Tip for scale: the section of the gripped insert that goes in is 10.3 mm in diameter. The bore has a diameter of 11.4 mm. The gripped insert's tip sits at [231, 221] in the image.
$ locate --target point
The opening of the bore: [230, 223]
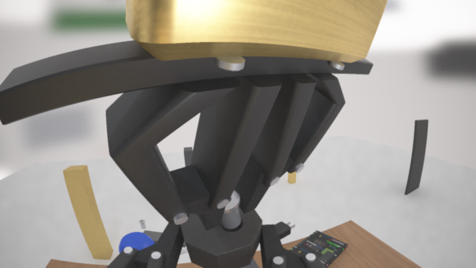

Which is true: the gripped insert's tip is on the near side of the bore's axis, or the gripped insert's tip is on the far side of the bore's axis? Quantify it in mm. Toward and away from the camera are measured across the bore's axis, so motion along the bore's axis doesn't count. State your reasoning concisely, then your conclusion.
Leading end at [231, 221], bore at [230, 223]
Gap along the axis ≈ 1.2 mm
Pushed straight in, it lands at [231, 222]
Its miss has a component of 0.4 px to the far side
Scale that way ≈ 1.36 px/mm
Offset = 0.4 / 1.36 = 0.3 mm
Answer: far side, 0.3 mm
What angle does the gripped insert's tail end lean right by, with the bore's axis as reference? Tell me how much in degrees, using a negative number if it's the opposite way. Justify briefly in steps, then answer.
Leading end at [231, 221]
10 mm back along its center line: [228, 209]
If it were straight, that would be at [230, 207]
The difference has a component of 2.9 px left
At about 2.02 px/mm, that's 2.9 / 2.02 = 1.4 mm
Its tail end leans asin(1.4 / 10) = 8° that way, so its leading end points right
Answer: -8
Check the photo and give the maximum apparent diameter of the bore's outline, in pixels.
21 px
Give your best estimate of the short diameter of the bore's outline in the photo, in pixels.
15 px
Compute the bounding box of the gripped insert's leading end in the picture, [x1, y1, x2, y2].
[221, 213, 240, 228]
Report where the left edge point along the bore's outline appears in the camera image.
[220, 223]
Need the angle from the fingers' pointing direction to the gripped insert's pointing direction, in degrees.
22°
